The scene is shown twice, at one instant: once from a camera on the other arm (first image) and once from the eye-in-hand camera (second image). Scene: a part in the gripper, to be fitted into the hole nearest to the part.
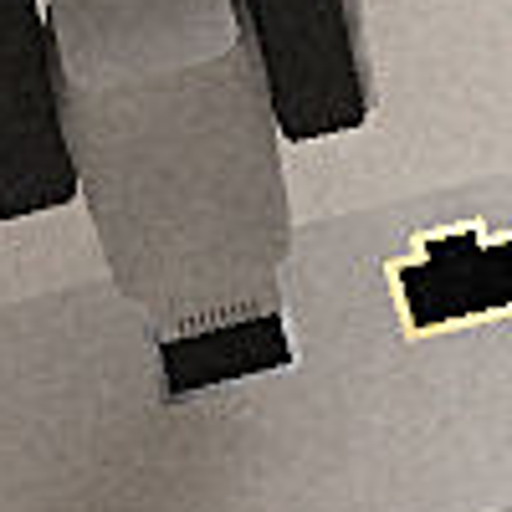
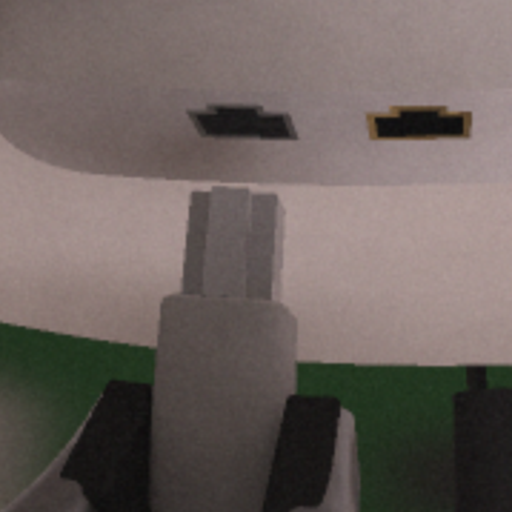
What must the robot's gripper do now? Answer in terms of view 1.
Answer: It's lined up and straight, so slide it straight in.
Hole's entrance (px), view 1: (223, 347)
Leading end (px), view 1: (213, 298)
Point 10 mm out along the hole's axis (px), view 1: (211, 301)
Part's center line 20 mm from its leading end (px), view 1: (186, 192)
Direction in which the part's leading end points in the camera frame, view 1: [-0.02, 0.28, 0.96]
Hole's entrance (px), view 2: (243, 125)
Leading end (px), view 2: (239, 199)
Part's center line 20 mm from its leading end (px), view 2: (228, 344)
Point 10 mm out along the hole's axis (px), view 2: (237, 192)
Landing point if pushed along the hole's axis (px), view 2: (245, 126)
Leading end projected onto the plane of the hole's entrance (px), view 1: (226, 348)
